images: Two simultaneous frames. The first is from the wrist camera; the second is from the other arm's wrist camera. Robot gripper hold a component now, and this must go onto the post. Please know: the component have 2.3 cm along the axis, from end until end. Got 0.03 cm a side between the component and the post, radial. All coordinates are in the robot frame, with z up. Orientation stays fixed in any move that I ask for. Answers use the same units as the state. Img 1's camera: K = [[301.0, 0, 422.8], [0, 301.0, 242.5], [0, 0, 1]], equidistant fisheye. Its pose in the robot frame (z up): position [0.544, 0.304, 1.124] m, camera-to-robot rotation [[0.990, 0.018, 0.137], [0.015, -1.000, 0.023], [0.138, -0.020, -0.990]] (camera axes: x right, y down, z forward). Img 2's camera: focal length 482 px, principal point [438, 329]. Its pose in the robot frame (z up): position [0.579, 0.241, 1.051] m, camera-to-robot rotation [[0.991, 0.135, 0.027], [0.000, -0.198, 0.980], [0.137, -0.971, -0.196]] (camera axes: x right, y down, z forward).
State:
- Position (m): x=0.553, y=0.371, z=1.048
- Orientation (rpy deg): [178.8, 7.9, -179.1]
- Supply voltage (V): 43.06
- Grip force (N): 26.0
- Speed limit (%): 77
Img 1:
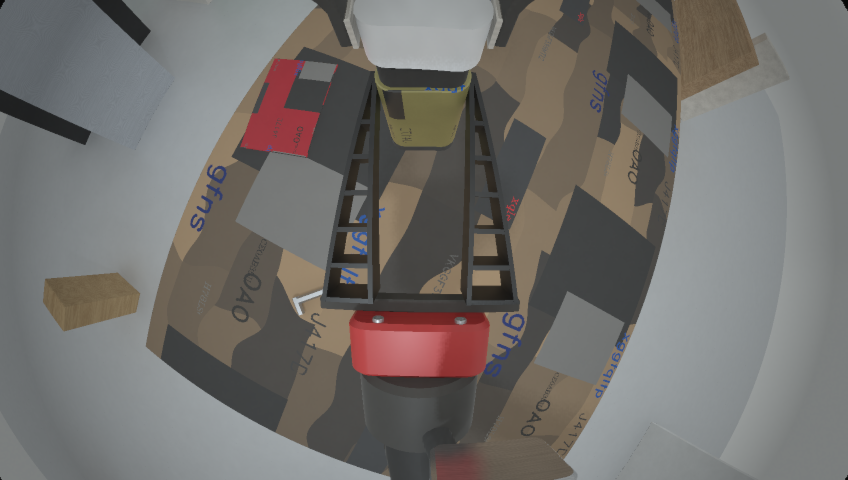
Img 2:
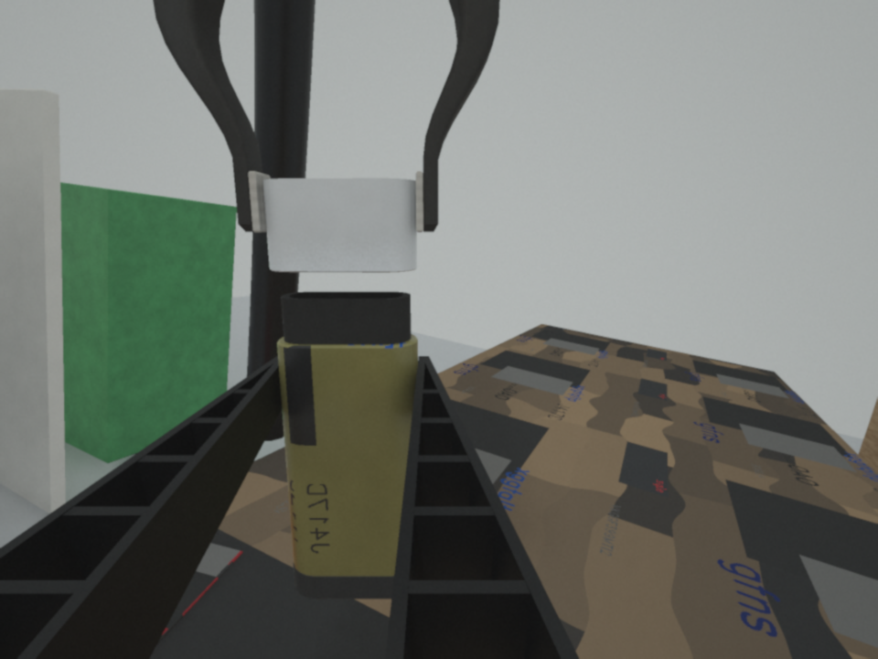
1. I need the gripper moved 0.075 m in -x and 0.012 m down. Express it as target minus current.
x=-0.075, y=0.000, z=-0.012
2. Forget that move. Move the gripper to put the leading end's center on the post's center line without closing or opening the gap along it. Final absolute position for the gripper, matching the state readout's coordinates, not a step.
x=0.553, y=0.373, z=1.048
